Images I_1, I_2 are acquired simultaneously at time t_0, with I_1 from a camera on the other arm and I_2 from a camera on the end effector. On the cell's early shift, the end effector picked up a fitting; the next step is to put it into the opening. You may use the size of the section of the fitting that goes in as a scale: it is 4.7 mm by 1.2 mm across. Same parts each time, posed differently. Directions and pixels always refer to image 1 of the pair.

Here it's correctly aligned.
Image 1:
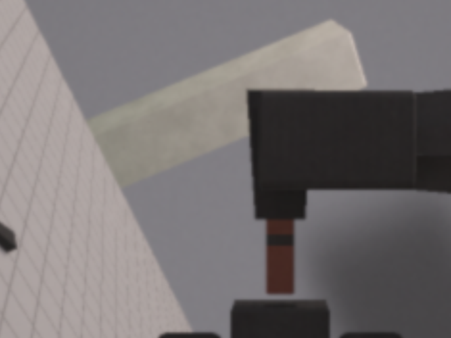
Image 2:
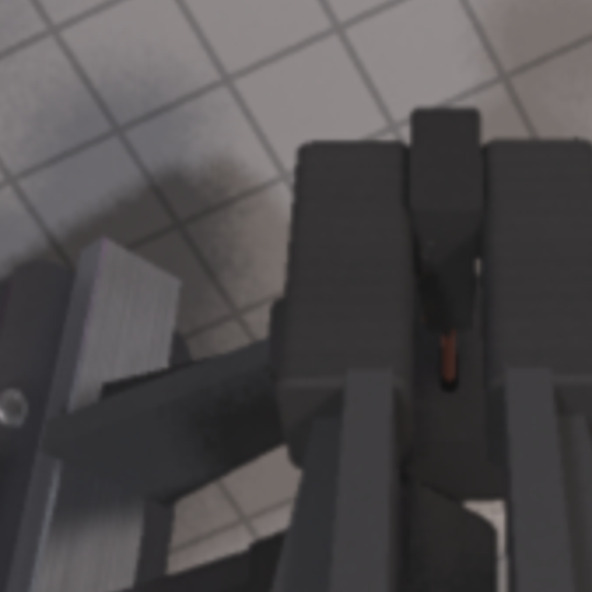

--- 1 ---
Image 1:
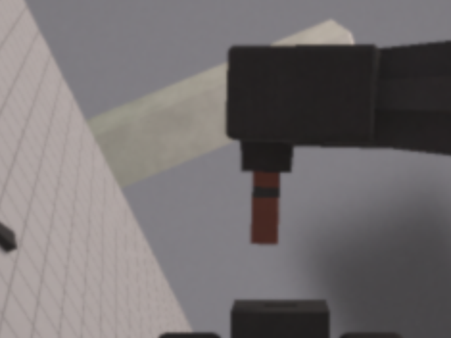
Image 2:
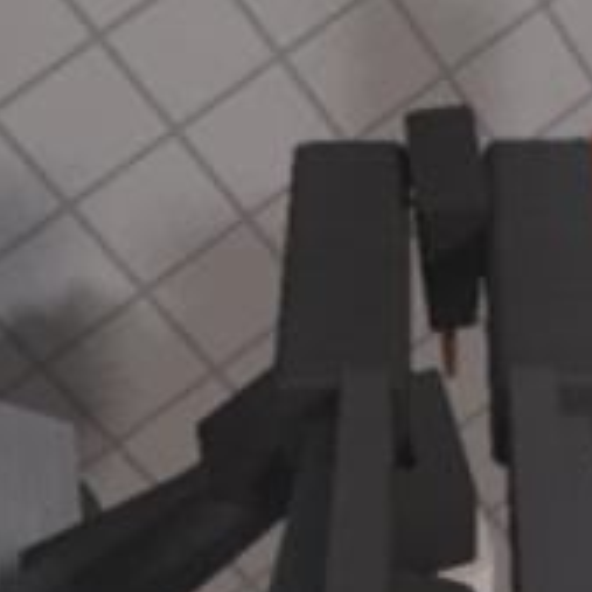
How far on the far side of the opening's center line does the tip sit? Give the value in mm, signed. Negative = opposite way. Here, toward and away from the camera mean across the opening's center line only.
5.7
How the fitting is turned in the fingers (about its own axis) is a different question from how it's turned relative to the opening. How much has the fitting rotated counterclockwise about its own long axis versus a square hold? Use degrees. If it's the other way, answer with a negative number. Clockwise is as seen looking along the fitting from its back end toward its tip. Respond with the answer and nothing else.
8

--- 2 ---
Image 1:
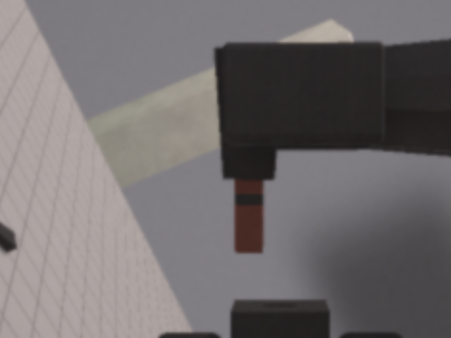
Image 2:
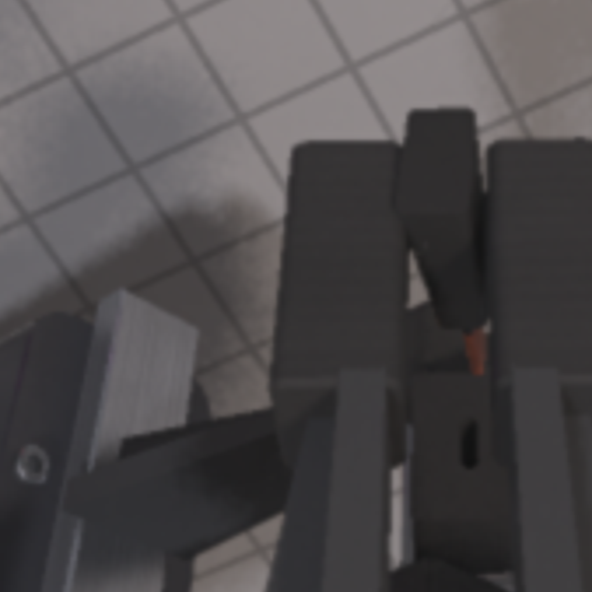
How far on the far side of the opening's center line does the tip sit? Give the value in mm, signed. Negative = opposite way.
1.2
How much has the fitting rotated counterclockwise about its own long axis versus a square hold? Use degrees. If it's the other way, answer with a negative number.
-5

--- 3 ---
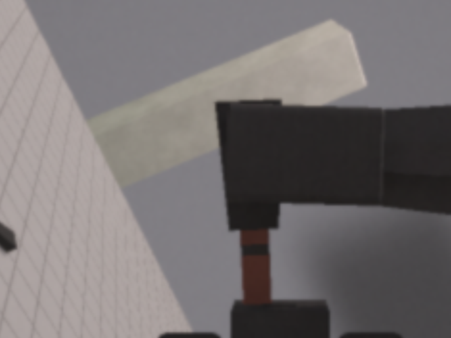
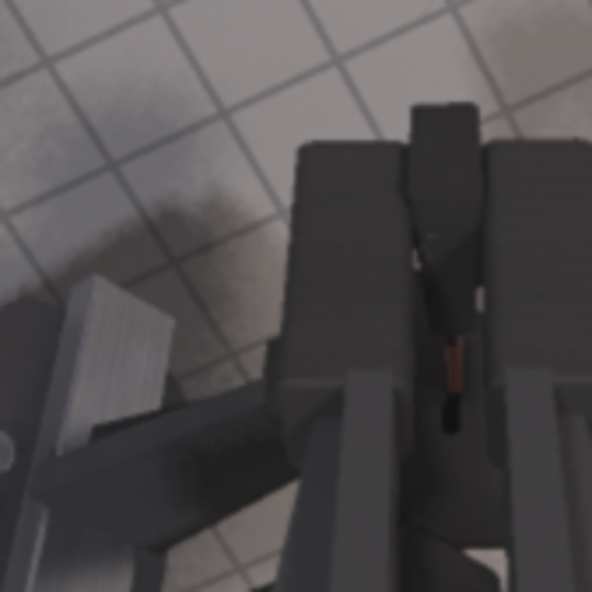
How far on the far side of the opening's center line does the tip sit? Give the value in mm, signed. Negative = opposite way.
0.5
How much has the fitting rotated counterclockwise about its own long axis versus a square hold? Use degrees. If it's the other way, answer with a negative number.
0

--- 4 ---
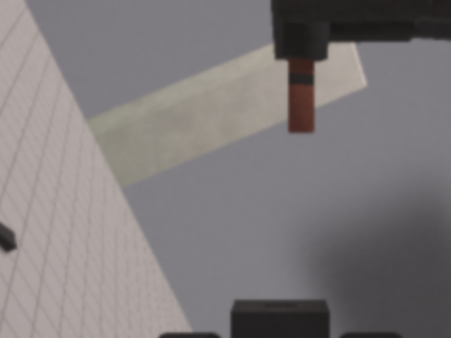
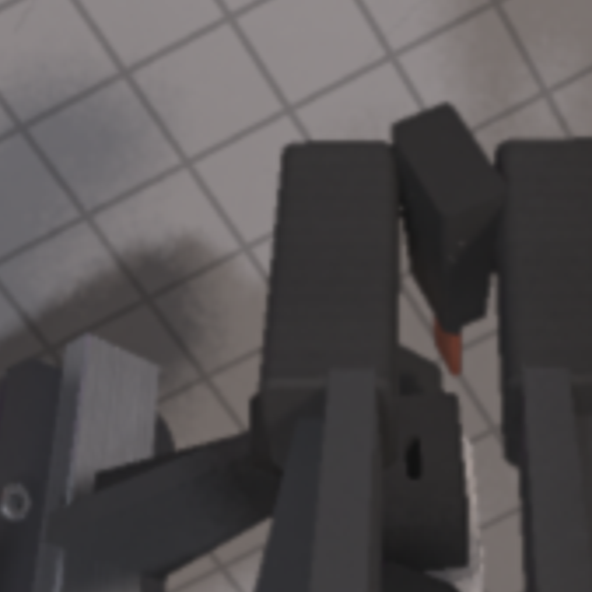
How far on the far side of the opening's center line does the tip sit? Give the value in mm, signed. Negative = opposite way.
3.9
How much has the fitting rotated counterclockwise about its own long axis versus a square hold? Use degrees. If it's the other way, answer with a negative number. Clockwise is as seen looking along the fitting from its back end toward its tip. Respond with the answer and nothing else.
27

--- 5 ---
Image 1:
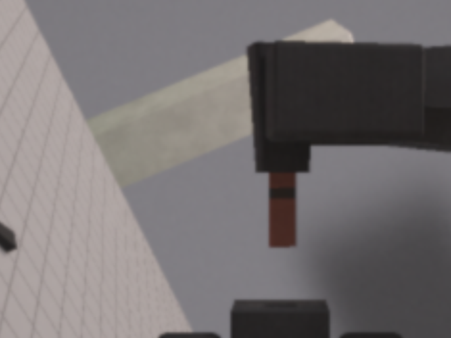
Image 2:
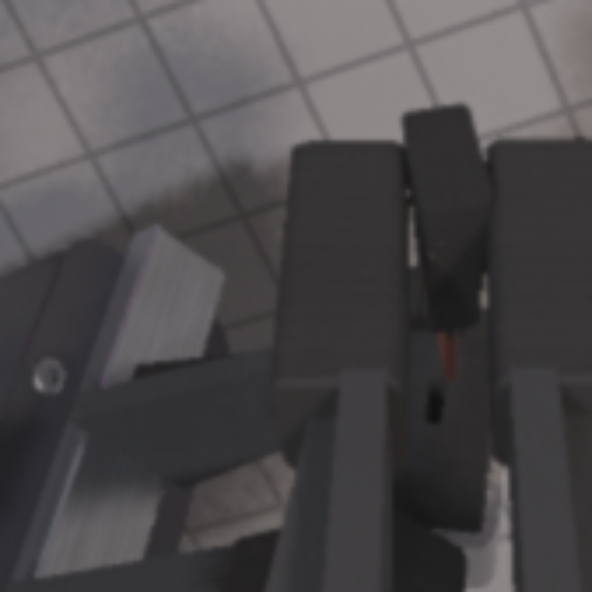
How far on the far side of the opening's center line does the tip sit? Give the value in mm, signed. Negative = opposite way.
1.4
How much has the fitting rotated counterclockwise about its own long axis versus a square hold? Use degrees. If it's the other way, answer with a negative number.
10
